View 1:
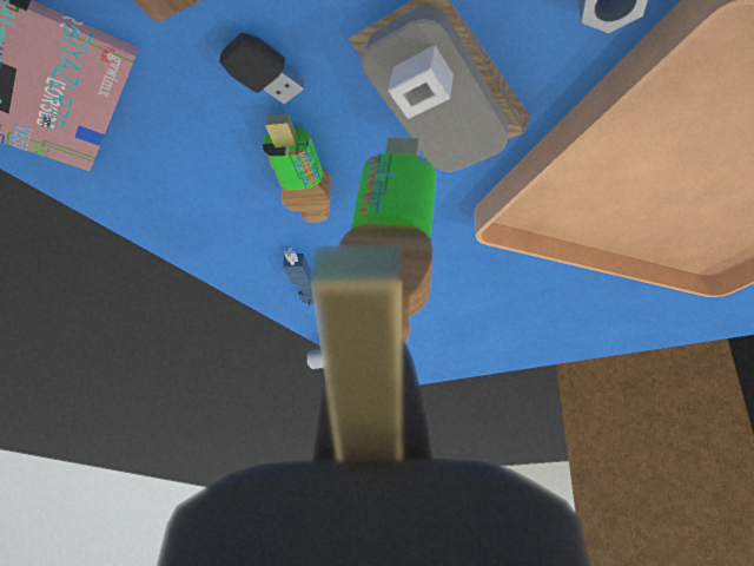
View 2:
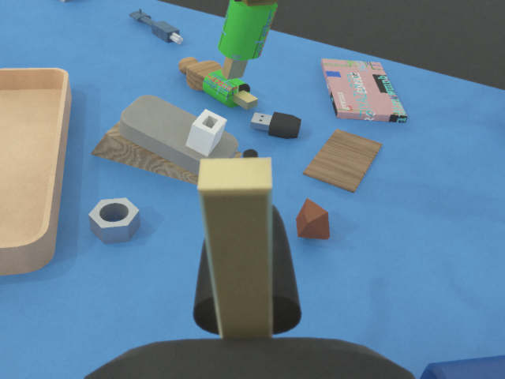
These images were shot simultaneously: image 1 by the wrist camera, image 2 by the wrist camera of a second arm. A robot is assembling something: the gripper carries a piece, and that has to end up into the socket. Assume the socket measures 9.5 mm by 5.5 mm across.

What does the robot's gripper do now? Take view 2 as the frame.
Roll the piece 33 deg counterclockwise, as seen from its tail end. Shift the piece 2.5 mm left and 1.0 mm to the far side. Then slide it straight in.
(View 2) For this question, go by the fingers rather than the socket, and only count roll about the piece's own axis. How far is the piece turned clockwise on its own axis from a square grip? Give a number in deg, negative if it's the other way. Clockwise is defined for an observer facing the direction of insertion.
0
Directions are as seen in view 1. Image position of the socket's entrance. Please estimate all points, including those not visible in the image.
(418, 95)
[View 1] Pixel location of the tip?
(403, 144)
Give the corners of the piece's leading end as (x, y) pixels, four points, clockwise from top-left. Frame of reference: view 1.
(388, 137), (418, 138), (417, 151), (389, 150)
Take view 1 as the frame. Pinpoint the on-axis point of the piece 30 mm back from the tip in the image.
(393, 214)
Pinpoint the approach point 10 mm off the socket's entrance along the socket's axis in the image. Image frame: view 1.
(414, 112)
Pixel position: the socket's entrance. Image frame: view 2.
(210, 121)
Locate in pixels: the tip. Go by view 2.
(231, 75)
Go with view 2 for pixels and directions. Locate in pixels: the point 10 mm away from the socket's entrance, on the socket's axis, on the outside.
(215, 105)
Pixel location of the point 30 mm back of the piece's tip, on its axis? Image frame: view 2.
(249, 17)
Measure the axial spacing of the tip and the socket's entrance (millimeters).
29.8 mm
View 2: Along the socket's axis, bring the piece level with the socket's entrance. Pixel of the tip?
(214, 124)
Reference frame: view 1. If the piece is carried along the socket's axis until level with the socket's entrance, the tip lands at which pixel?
(415, 88)
